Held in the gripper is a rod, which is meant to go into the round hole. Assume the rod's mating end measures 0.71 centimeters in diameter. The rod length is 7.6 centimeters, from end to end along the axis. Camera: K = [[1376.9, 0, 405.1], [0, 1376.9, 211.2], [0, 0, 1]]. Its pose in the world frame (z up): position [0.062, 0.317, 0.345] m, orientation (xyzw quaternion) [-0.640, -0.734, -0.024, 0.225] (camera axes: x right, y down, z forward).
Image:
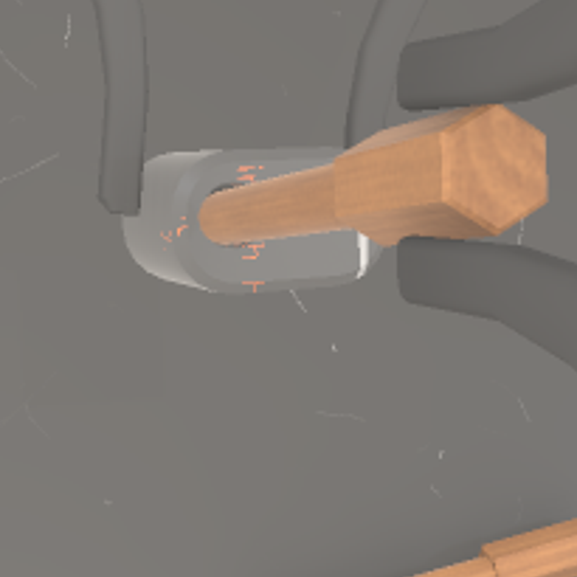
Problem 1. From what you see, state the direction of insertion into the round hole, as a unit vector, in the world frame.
[-0.26, -0.11, -0.96]
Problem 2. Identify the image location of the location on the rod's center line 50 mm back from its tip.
[372, 190]
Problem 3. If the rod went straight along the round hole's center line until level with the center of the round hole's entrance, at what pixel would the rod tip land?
[213, 216]
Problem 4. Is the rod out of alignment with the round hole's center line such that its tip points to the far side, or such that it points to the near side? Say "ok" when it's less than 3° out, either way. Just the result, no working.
ok
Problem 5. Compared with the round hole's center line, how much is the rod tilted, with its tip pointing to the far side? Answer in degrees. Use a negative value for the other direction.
1
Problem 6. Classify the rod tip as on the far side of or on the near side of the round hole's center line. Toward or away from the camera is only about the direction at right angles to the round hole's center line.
near side
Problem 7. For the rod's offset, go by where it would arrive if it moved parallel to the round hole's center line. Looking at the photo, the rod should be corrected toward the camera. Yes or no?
No
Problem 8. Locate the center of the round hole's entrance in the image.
[233, 215]
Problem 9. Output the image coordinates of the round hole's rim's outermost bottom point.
[230, 248]
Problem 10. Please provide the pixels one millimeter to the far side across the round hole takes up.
7.0
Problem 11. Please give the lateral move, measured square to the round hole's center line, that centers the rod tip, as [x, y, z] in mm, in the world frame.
[-0.7, 2.8, -0.1]
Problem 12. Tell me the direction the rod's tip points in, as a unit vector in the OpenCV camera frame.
[-0.42, 0.06, 0.91]
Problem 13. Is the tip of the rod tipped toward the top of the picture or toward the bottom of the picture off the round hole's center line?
down
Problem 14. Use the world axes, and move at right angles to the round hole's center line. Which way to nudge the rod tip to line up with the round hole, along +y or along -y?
+y
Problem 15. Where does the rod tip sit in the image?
[223, 217]
